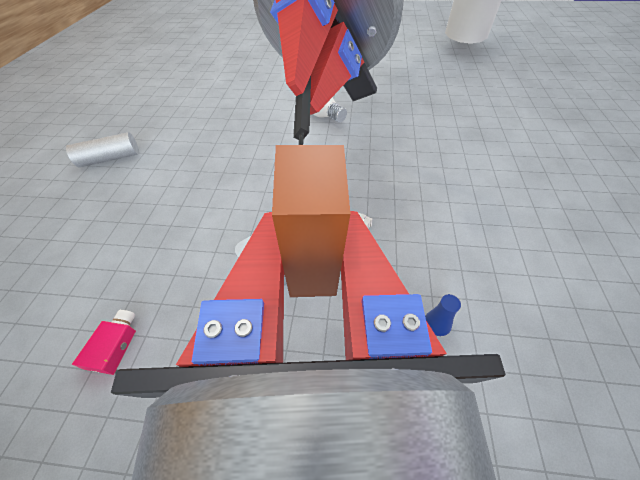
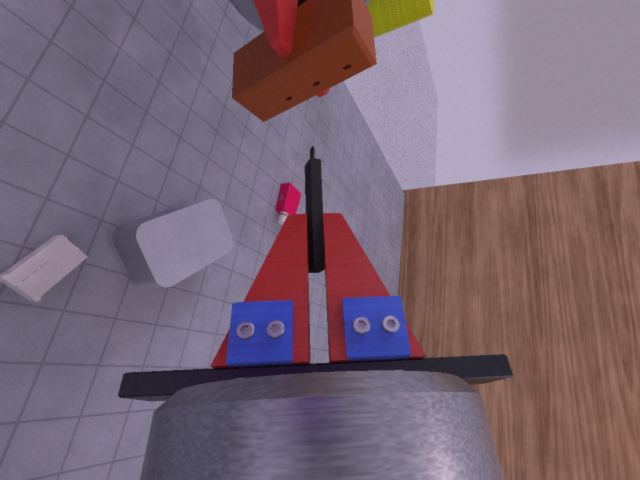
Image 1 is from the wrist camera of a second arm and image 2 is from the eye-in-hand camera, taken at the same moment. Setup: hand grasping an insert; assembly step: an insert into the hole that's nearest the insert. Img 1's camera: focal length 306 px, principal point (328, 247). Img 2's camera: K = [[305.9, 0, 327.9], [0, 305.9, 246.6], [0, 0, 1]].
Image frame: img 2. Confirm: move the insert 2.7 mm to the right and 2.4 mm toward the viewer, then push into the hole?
No. Swing the insert's tail end 2° away from the viewer, pivoting on its tip. Roll it 33° clockwise, as seen from its tail end. Then make that move, and guide it straight in.
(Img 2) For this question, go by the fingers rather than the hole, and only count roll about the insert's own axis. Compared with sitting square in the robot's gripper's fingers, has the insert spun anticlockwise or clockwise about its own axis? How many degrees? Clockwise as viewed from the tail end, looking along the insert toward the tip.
Hard to tell from this view: probably between 40° clockwise and 12° clockwise. A closer look or another angle would help.
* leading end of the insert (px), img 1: (300, 146)
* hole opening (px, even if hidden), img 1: (301, 194)
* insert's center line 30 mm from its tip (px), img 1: (302, 100)
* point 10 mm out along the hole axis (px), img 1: (301, 174)
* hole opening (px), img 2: (316, 84)
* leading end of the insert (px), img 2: (312, 148)
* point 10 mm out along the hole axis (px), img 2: (316, 104)
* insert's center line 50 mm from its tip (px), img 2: (316, 267)
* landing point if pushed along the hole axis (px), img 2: (309, 88)
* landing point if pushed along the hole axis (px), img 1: (300, 200)
